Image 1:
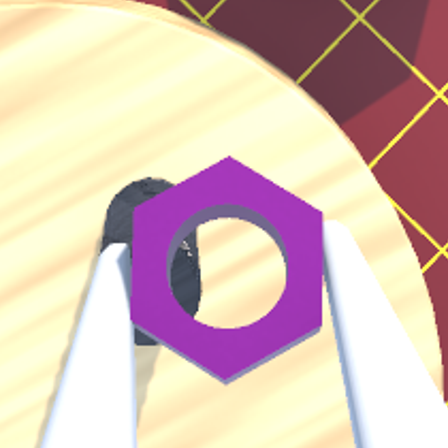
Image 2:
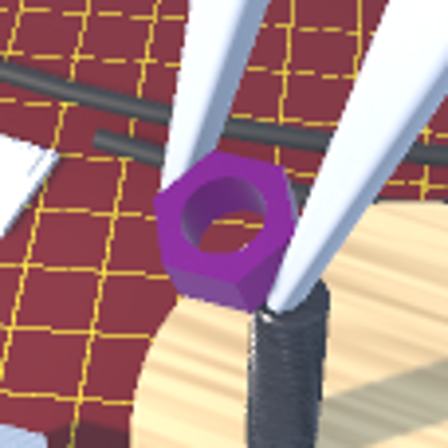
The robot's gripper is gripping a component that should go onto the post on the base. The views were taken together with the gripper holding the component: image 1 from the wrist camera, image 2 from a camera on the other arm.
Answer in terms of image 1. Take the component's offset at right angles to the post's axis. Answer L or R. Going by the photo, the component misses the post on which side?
R
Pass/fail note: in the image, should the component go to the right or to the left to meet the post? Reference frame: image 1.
To the left
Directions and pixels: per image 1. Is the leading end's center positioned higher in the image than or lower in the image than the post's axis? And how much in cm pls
Higher, 0.30 cm
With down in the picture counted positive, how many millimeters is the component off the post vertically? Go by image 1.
-3.0 mm
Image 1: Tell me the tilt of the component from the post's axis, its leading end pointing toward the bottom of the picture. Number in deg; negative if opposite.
19
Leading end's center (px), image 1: (228, 276)
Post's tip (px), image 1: (147, 293)
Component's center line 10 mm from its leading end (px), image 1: (227, 265)
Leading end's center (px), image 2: (239, 247)
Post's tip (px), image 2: (291, 295)
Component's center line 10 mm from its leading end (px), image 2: (223, 215)
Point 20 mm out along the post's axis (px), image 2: (297, 201)
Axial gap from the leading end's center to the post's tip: 0.48 cm
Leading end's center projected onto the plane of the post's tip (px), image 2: (238, 269)
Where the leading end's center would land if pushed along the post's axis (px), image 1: (226, 266)
